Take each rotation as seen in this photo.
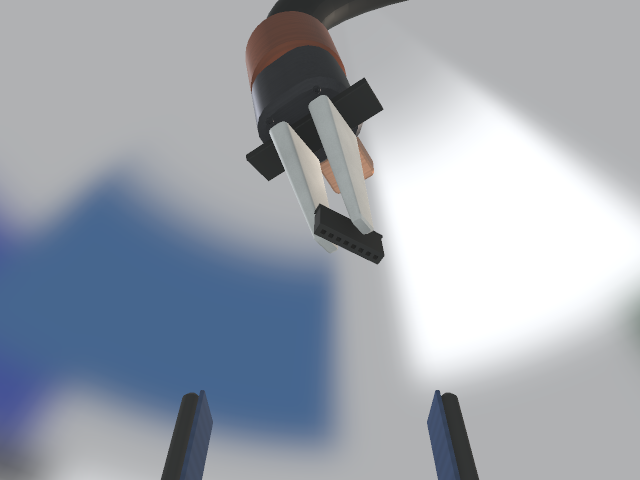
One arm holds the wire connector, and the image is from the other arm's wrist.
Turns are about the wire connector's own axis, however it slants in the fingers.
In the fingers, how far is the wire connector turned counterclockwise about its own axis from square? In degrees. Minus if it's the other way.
28
